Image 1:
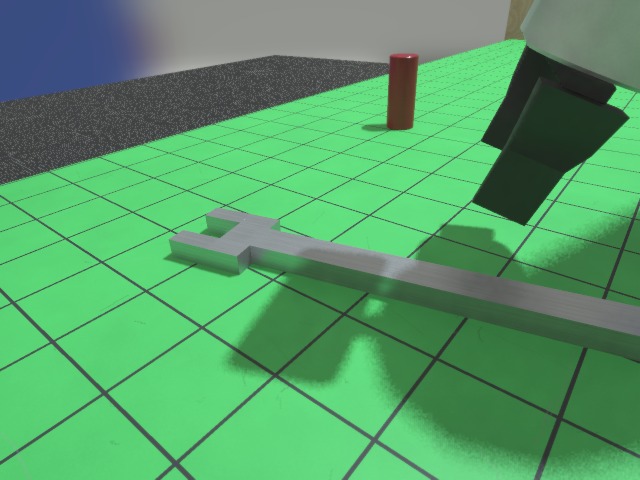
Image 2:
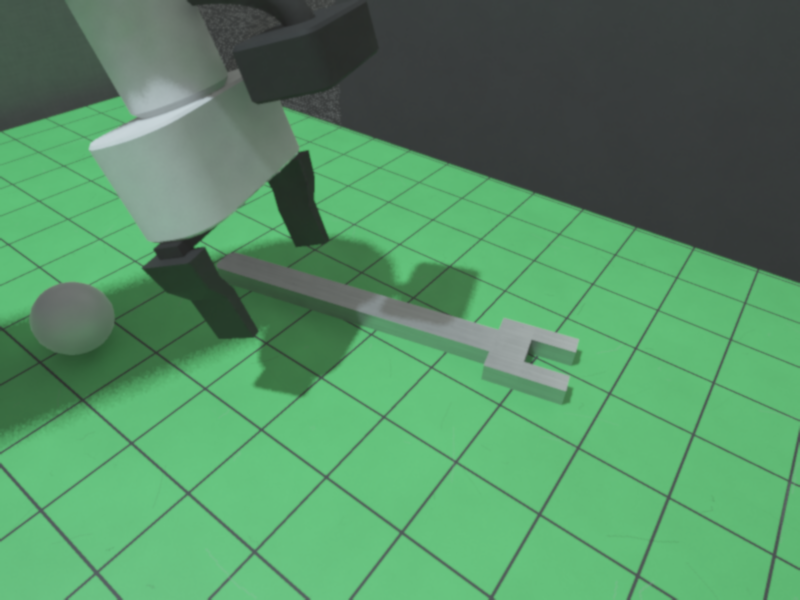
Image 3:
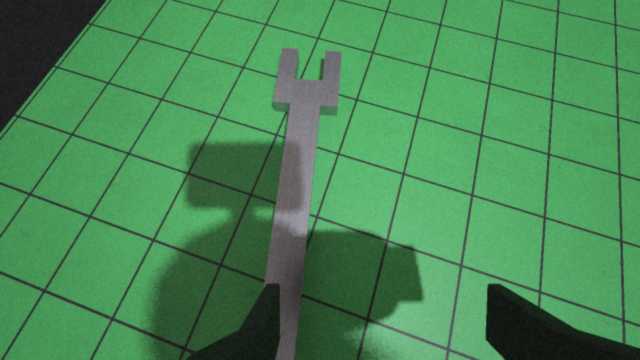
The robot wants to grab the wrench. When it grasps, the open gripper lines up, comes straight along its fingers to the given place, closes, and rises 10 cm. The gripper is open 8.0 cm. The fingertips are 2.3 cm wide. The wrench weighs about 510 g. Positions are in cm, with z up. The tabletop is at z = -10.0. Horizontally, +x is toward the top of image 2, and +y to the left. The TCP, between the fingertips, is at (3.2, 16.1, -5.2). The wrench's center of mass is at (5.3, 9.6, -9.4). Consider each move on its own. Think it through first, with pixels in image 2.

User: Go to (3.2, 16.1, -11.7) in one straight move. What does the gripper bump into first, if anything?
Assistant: Path of the gripper's tip: (279, 284) to (291, 366)
Height above the table: 4.8 cm to -1.7 cm
After 3.3 cm, a finger hits the wrench at (300, 288).
Answer: The wrench

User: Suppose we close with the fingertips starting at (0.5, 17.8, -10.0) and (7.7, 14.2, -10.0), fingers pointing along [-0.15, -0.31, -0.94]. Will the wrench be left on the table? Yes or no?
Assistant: Open fingertips: (251, 378) and (327, 298)
Their height above the table: 0.0 cm
Way in: a finger hits the wrench at (307, 278).
Answer: Yes
